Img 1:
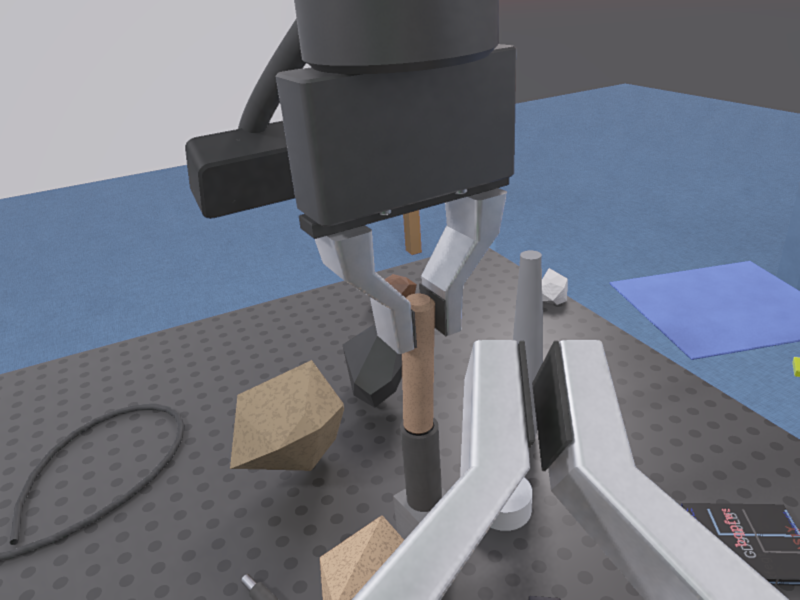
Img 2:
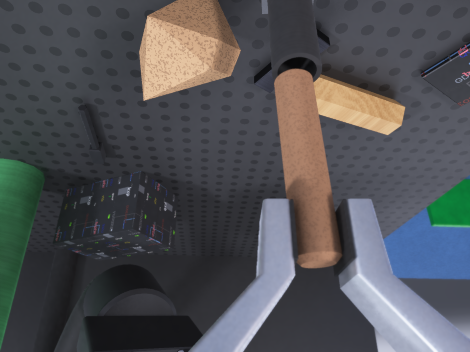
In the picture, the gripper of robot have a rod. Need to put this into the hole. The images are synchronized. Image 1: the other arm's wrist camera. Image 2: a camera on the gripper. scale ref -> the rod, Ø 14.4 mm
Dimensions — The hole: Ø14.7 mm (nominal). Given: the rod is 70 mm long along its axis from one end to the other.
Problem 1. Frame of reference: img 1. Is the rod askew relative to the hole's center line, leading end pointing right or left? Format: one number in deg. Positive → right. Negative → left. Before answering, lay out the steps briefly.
Leading end at (418, 426)
50 mm back along its center line: (418, 339)
If it were straight, that would be at (411, 338)
The difference has a component of 6.1 px right
At about 2.25 px/mm, that's 6.1 / 2.25 = 2.7 mm
Its rear end leans asin(2.7 / 50) = 3° that way, so its leading end points left
So: -3
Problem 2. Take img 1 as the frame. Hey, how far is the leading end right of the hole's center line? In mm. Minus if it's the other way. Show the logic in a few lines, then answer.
Leading end at (418, 426), hole at (419, 425)
Gap along the axis ≈ 1.6 mm
Pushed straight in, it lands at (418, 428)
Its miss has a component of 1.0 px left
Scale that way ≈ 2.06 px/mm
Offset = 1.0 / 2.06 = 0.5 mm
So: -0.5
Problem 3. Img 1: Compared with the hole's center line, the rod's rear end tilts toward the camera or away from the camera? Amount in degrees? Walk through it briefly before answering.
If it were straight, the rod would be seen about 50° from end-on
It's seen about 49° from end-on
Its rear end leans 50 - 49 = 1° toward the camera, so its leading end points away from the camera
So: toward, 1°
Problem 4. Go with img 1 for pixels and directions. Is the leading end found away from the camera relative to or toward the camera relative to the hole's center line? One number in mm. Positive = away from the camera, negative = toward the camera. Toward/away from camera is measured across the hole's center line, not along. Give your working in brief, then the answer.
Img 1: leading end at (418, 426), hole at (419, 425)
Img 2: leading end at (292, 78), hole at (296, 71)
Let g be the gap along the axis, d the offset away from img 1's camera, and s the offset to the right in img 1
s ≈ -0.5 mm
In img 1 it looks -0.1 mm out along the axis: 0.76 g + 0.65 d = -0.1
In img 2 it looks 2.1 mm out along the axis: 0.73 g - 0.51 d + 0.46 s = 2.1
Solving: g = 1.7 mm, d = -2.1 mm
So: -2.1
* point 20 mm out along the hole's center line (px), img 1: (416, 392)
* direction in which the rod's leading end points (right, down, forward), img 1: [0.02, 0.87, 0.50]
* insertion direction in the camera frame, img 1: [0.07, 0.87, 0.48]
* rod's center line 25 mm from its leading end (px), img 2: (300, 133)
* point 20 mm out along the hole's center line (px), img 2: (301, 114)
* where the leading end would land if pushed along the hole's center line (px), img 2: (292, 74)
